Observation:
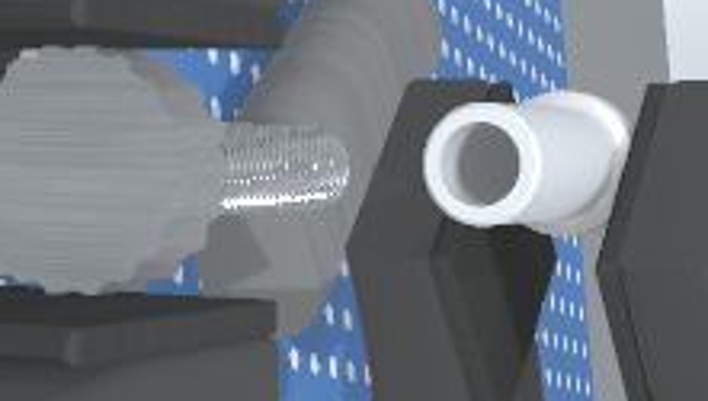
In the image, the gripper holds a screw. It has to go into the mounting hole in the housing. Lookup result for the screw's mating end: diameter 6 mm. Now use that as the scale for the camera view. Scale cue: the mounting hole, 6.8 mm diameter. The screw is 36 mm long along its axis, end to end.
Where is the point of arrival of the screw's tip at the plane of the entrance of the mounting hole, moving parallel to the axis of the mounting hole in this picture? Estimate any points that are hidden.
[428, 166]
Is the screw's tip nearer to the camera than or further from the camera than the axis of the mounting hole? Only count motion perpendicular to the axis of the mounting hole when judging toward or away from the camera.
further
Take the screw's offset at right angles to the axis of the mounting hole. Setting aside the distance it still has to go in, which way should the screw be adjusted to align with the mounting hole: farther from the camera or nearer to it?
Nearer
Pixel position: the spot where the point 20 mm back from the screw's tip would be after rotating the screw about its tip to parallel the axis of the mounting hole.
[192, 169]
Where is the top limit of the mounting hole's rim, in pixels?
[479, 121]
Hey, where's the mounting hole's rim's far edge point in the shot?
[439, 164]
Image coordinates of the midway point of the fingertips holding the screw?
[103, 170]
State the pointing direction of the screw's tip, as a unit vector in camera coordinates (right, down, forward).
[0.43, -0.04, 0.90]
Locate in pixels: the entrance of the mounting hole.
[479, 164]
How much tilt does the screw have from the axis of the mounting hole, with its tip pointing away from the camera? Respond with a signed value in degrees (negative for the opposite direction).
0
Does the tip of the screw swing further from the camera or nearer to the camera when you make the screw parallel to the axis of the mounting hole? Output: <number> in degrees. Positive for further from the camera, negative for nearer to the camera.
0
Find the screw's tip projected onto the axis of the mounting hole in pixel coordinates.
[369, 165]
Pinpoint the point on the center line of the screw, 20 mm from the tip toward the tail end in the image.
[192, 169]
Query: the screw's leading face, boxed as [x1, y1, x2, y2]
[275, 127, 350, 208]
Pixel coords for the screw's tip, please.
[312, 167]
